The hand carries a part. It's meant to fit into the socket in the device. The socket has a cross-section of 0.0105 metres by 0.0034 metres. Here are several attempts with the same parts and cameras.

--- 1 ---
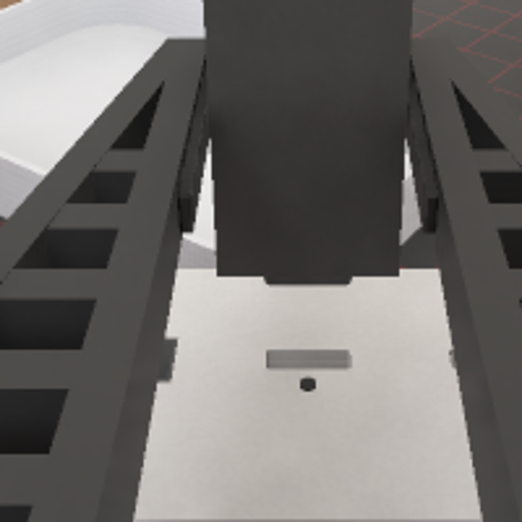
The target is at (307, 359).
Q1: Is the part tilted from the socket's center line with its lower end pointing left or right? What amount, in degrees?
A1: 0 degrees
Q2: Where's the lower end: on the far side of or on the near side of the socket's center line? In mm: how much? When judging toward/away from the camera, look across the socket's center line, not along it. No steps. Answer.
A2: 0 mm
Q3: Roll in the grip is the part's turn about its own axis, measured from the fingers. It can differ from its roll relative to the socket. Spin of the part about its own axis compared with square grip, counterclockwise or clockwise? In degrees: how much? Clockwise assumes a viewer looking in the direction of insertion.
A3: 0 degrees
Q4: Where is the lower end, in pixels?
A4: (307, 277)

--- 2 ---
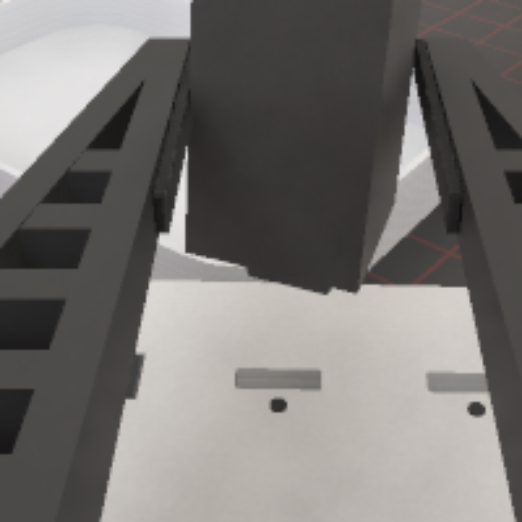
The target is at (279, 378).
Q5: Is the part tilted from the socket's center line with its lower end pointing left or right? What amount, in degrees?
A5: 3 degrees left
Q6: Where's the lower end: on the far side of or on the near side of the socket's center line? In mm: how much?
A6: 4 mm to the far side
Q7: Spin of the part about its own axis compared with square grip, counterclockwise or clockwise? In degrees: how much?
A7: 16 degrees clockwise
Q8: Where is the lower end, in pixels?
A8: (291, 278)

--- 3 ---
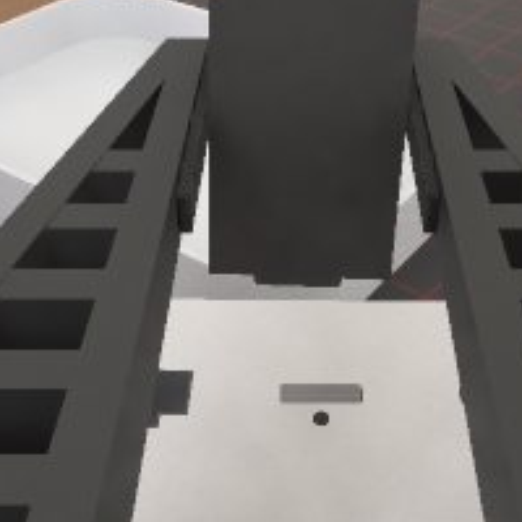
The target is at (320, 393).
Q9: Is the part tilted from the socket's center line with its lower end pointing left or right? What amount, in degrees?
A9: 2 degrees left
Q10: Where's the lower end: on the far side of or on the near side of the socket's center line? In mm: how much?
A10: 1 mm to the near side
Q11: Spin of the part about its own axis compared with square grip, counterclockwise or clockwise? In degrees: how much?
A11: 0 degrees
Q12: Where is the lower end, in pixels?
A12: (297, 278)

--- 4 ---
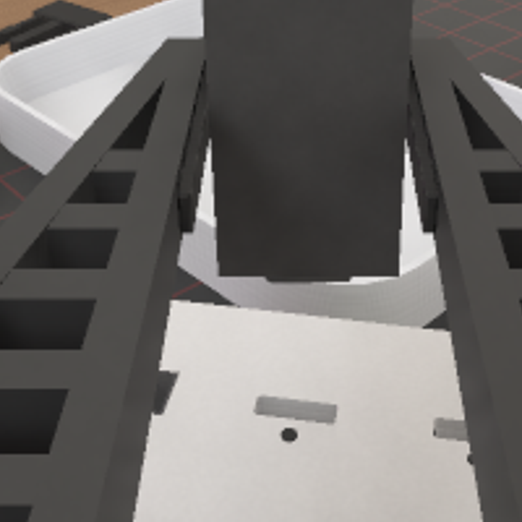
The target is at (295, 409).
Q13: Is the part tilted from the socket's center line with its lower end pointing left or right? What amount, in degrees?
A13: 0 degrees
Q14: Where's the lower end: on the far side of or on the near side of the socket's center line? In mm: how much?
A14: 1 mm to the far side
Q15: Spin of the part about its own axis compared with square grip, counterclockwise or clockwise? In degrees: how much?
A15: 0 degrees
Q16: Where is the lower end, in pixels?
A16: (308, 274)

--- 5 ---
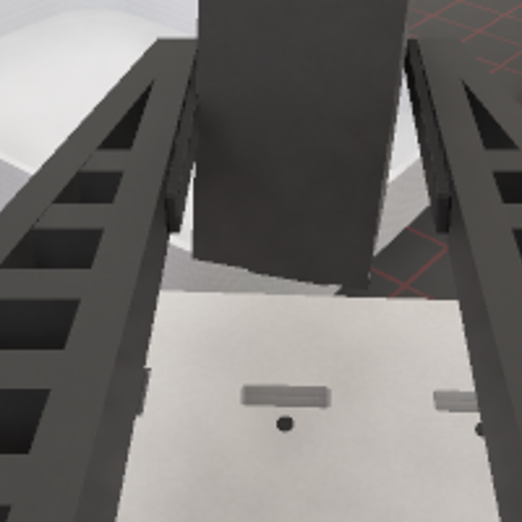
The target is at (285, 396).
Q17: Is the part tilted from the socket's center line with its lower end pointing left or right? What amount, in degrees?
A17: 2 degrees left
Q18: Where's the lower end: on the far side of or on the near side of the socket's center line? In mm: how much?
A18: 8 mm to the far side
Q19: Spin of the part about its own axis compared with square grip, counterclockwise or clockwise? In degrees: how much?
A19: 10 degrees clockwise
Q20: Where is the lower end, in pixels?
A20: (290, 271)

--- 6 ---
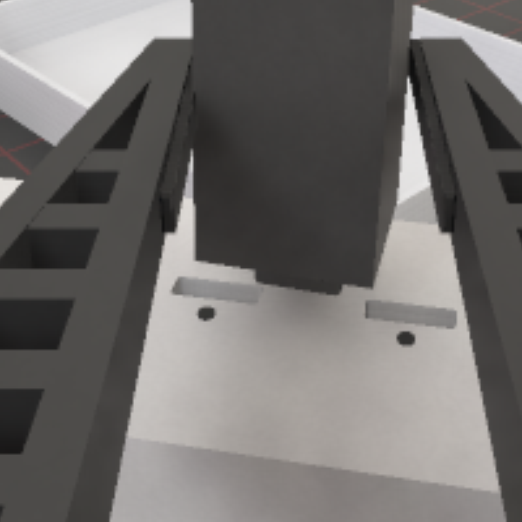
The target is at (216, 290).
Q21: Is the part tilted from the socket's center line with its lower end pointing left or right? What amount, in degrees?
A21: 2 degrees left
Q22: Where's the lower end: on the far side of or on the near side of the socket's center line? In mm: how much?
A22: 2 mm to the near side
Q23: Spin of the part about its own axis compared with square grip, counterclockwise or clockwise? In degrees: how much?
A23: 12 degrees clockwise
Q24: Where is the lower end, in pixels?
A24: (299, 282)

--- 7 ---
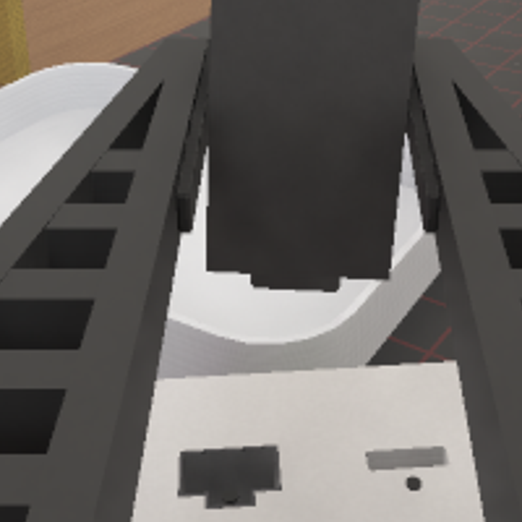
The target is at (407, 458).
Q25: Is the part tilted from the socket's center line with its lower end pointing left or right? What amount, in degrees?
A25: 4 degrees left
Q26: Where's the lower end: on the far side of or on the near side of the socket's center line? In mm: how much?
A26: 2 mm to the near side
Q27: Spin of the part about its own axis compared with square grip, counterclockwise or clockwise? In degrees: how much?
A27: 0 degrees
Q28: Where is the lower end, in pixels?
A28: (295, 282)
